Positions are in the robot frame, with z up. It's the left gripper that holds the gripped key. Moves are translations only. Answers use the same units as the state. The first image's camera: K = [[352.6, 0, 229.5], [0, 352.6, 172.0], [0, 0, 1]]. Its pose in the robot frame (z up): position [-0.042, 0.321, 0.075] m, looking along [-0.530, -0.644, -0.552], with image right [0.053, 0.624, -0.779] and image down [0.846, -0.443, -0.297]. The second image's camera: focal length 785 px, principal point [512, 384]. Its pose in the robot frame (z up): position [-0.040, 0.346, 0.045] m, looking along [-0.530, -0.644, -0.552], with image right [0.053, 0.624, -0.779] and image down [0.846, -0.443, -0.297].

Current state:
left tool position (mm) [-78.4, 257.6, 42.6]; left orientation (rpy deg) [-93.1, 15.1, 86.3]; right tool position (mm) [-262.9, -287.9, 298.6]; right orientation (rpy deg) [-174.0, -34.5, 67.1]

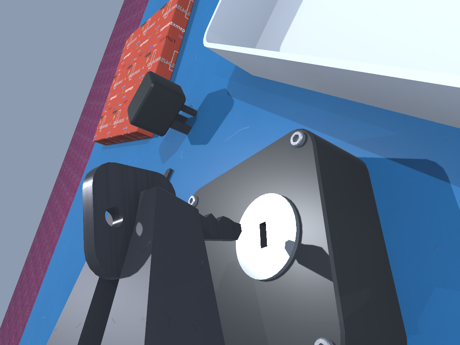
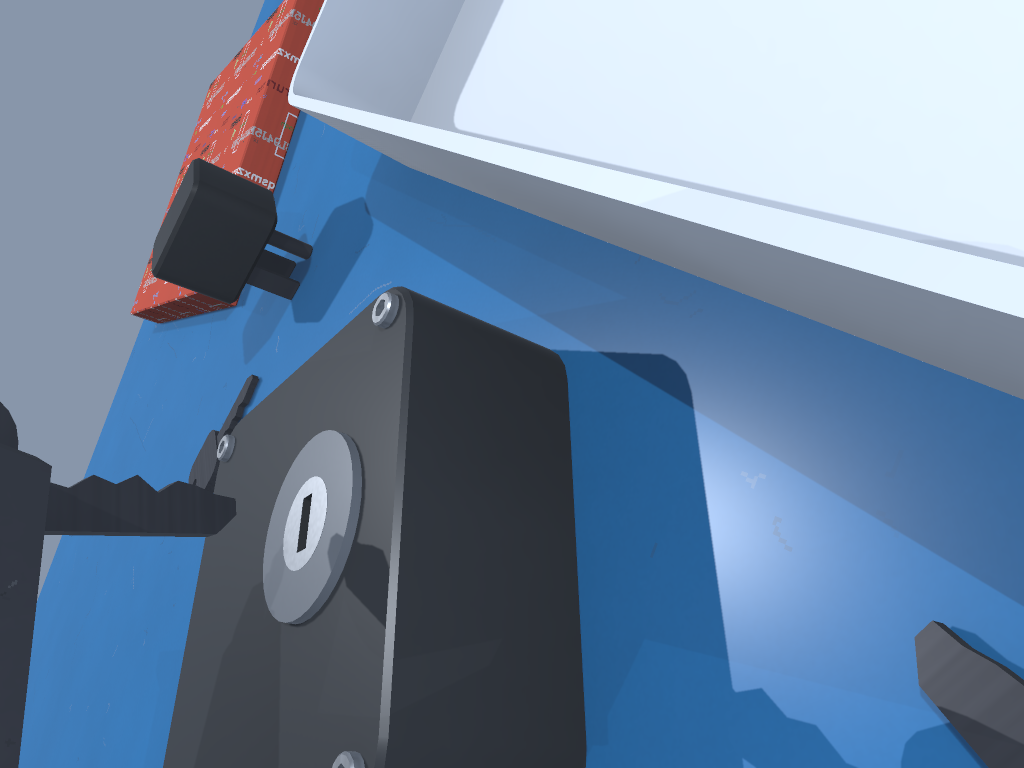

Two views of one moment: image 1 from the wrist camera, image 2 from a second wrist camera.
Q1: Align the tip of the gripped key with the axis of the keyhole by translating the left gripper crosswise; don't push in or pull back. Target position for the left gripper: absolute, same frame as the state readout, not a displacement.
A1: [-78.9, 257.0, 42.6]

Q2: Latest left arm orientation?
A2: [-93.1, 15.1, 86.3]
